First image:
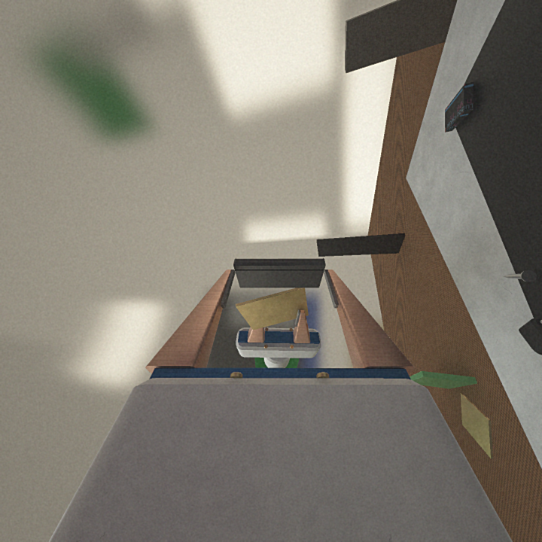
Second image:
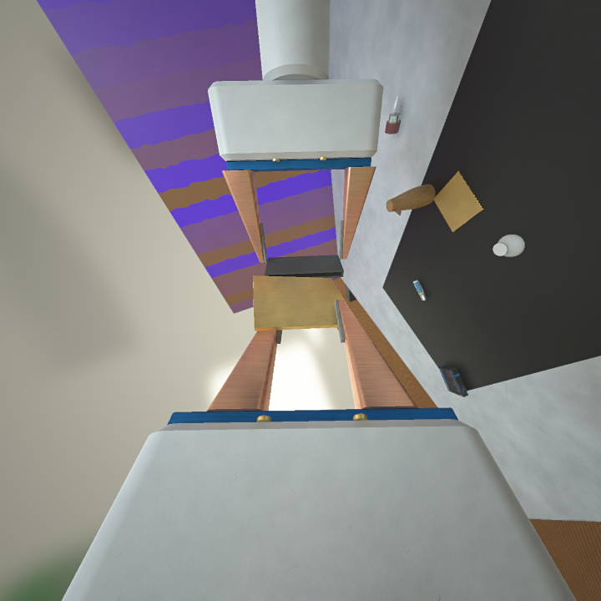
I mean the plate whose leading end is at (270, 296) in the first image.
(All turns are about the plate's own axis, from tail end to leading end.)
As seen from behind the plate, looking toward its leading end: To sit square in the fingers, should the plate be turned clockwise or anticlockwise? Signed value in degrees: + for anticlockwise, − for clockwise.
+11
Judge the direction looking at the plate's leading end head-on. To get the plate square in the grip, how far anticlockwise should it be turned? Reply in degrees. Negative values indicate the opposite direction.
-11
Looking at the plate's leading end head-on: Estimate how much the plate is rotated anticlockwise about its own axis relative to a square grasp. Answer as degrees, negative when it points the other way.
+11
